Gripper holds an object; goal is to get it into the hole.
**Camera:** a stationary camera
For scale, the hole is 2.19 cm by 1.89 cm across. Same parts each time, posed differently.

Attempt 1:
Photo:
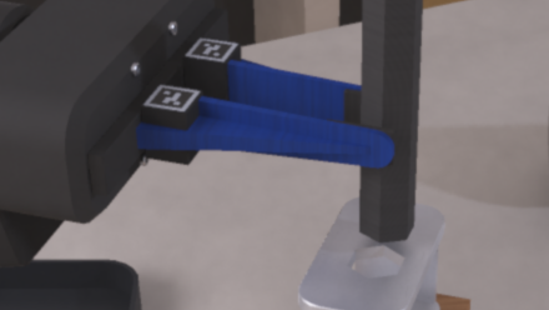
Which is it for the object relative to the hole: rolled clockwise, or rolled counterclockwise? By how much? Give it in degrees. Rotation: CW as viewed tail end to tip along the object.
0.0°
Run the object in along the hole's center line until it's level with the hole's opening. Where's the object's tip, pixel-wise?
[386, 242]

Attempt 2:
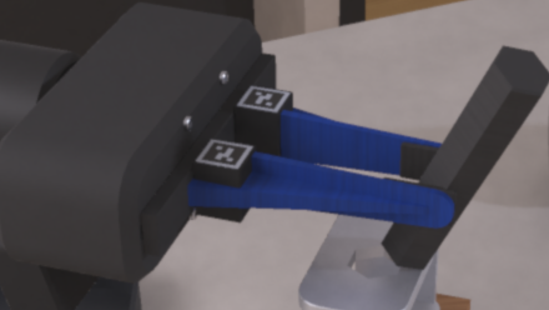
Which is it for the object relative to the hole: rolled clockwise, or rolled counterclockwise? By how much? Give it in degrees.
Clockwise, 5.6°
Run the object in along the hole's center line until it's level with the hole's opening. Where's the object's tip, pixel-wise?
[406, 258]

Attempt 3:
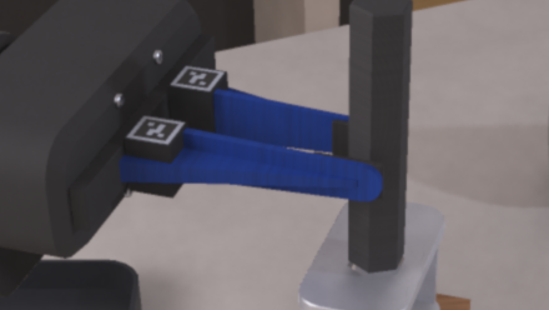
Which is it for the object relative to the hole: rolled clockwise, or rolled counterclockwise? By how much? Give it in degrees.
0.0°
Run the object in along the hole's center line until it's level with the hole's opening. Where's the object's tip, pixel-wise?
[376, 261]

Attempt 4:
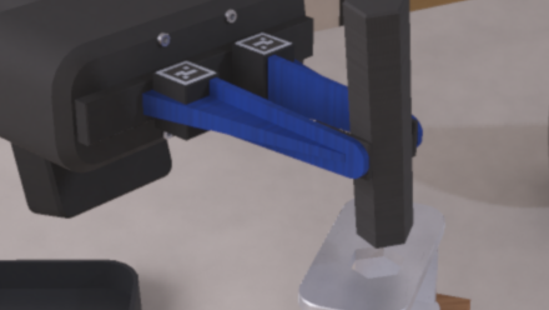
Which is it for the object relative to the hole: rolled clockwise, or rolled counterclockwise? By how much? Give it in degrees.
Clockwise, 2.2°
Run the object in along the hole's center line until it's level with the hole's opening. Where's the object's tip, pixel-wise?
[384, 258]

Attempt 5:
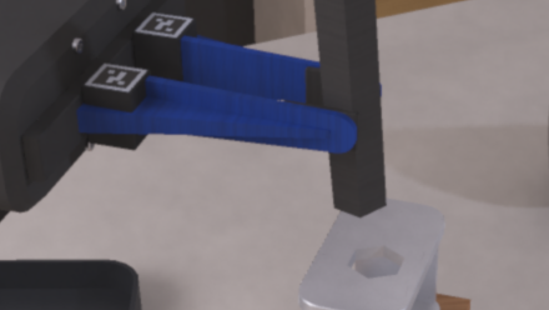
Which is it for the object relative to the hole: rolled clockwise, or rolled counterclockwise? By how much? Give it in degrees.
Counterclockwise, 17.0°
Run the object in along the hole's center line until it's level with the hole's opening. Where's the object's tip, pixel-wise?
[359, 268]

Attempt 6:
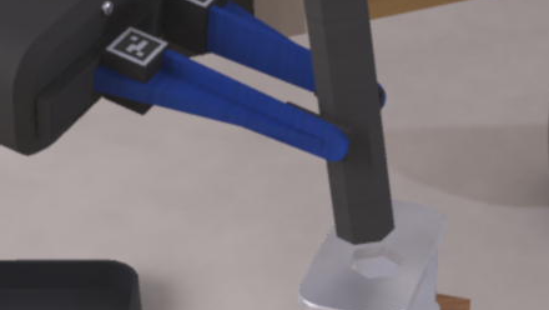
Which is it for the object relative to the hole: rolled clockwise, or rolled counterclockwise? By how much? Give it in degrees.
Clockwise, 9.0°
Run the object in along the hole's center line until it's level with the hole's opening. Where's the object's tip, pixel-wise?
[365, 264]

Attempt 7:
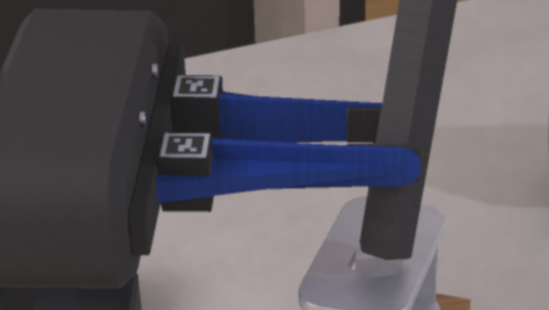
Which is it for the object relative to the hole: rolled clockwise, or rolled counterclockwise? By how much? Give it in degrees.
Counterclockwise, 18.2°
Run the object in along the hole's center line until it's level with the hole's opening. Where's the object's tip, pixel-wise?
[384, 266]

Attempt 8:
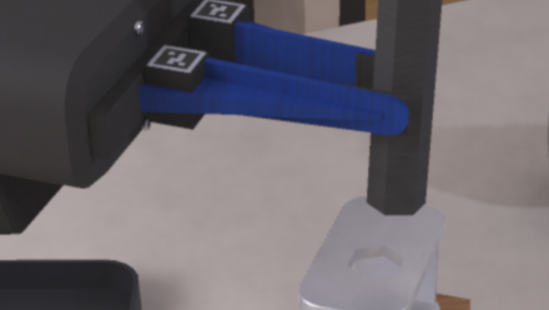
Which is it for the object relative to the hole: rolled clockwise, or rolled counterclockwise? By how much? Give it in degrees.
Clockwise, 9.7°
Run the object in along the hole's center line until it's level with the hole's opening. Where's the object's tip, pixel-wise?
[394, 264]
